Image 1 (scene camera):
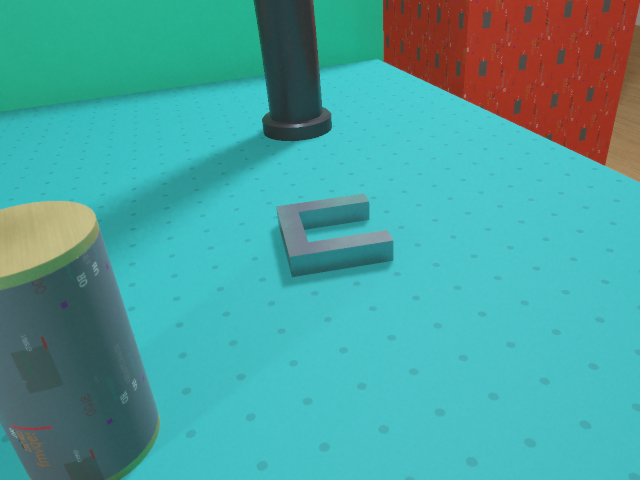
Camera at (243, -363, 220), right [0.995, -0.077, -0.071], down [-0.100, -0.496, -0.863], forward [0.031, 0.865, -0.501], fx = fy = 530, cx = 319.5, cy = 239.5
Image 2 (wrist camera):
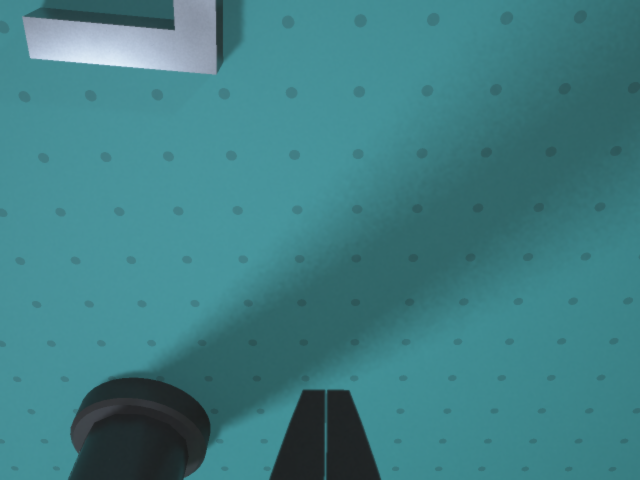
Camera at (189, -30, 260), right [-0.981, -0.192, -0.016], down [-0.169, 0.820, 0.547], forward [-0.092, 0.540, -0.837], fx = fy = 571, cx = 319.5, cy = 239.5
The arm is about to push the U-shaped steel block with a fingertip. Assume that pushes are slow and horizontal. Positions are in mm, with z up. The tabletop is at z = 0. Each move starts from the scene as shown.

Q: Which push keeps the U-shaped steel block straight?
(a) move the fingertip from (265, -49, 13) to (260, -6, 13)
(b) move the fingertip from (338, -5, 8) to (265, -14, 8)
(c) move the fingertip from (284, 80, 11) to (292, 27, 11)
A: (a)

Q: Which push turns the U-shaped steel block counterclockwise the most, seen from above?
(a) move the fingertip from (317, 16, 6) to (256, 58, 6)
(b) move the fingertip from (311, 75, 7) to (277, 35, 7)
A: (a)

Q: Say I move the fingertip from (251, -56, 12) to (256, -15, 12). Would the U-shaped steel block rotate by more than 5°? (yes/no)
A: no
